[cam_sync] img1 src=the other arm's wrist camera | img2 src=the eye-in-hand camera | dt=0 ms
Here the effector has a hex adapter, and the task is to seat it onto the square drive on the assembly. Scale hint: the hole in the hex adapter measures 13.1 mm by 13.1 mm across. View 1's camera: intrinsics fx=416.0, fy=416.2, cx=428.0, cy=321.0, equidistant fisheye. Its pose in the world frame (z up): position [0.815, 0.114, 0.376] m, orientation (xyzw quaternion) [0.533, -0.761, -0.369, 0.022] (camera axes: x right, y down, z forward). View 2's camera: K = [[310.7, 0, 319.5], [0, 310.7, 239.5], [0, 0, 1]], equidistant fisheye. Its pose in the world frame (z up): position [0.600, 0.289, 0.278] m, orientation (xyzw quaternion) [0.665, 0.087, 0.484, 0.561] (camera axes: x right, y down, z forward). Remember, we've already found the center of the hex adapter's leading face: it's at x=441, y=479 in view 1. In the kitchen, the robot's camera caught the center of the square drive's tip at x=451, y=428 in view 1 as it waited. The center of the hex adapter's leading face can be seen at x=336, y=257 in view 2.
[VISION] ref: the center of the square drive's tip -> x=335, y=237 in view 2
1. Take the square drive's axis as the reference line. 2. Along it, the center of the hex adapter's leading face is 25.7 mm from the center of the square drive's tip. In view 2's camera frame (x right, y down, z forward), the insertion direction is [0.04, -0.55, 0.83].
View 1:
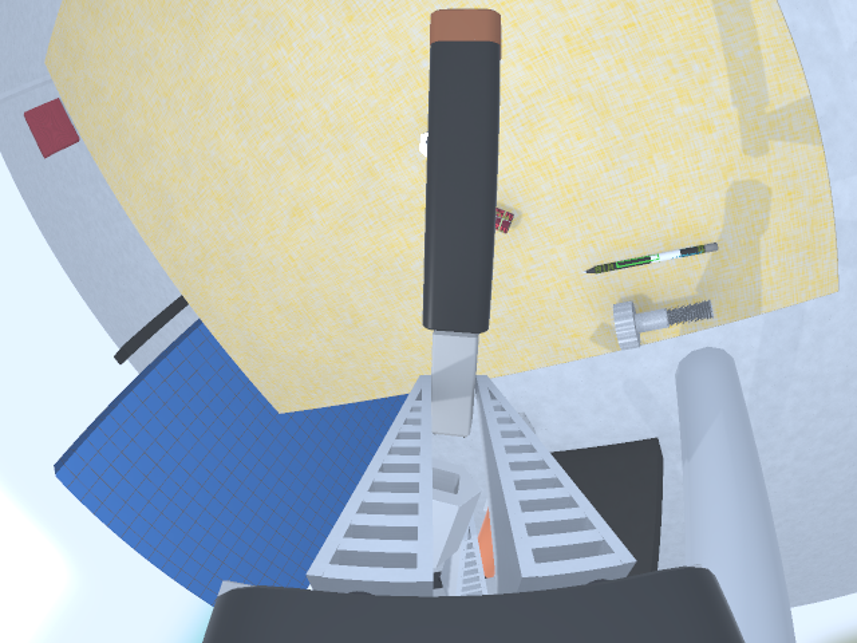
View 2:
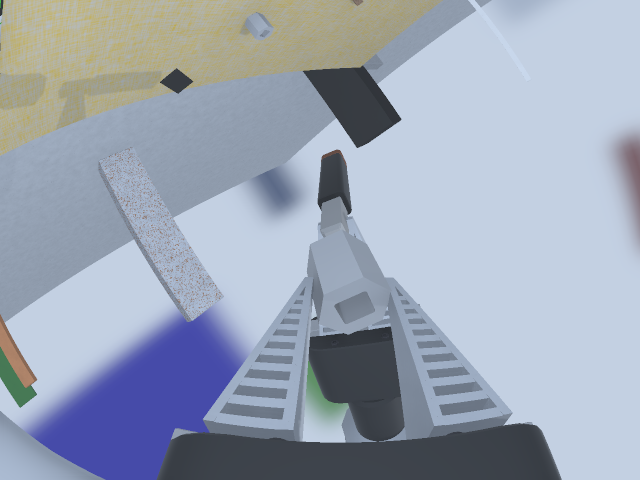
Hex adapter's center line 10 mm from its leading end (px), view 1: x=435, y=500
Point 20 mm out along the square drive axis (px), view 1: x=448, y=476
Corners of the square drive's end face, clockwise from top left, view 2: x=322, y=233, x=340, y=226, x=347, y=241, x=330, y=247
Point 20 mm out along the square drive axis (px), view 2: x=335, y=260
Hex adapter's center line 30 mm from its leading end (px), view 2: x=353, y=302
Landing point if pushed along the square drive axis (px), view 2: x=336, y=228
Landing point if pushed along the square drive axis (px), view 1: x=445, y=420

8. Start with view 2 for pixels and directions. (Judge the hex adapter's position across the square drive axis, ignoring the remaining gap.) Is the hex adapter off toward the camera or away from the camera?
toward the camera

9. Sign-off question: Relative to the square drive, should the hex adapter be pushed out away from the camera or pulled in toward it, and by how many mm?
Out away from the camera, 5.6 mm

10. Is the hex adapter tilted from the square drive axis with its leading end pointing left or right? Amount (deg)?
Left, 12.0 degrees

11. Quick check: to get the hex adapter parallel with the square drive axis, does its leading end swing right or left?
Right

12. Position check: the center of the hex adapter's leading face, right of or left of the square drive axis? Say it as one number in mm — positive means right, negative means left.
0.7

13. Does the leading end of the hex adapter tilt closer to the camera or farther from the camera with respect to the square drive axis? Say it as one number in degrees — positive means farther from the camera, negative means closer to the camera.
0.4

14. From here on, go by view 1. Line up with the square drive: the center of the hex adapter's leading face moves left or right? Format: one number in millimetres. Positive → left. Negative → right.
-2.2

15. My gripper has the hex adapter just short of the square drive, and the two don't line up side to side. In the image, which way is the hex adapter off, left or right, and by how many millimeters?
Left, 2.2 mm

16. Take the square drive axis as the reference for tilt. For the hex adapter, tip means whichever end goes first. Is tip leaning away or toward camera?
away

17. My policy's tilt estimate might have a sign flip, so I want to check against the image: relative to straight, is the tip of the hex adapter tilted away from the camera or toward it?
The tip is tilted away from the camera.
